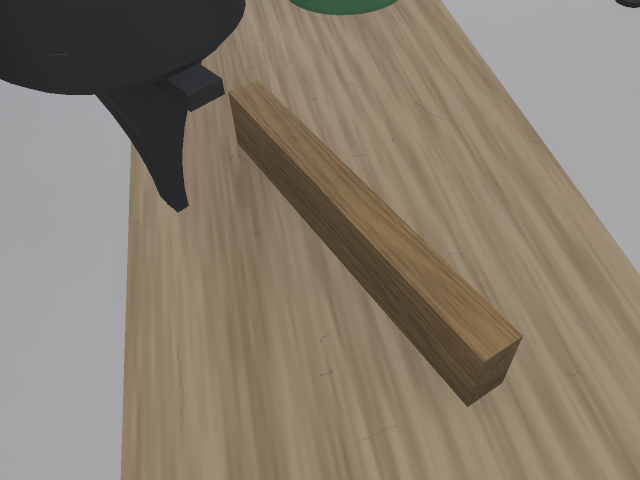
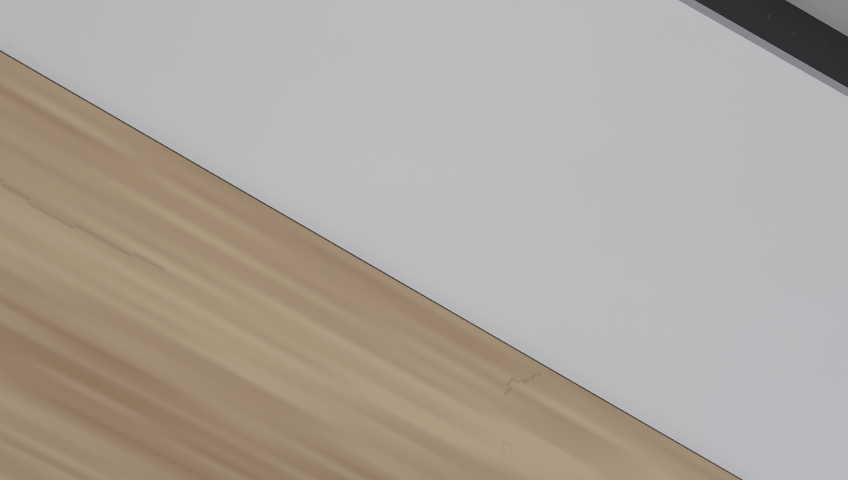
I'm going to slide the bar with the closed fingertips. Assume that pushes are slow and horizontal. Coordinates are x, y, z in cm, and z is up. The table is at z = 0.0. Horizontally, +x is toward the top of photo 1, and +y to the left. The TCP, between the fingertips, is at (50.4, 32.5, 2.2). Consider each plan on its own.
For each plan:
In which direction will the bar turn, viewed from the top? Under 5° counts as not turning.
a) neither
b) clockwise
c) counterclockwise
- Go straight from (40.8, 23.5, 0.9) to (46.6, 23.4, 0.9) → c
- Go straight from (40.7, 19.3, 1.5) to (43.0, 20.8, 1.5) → a
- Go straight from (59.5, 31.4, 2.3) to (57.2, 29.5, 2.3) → a
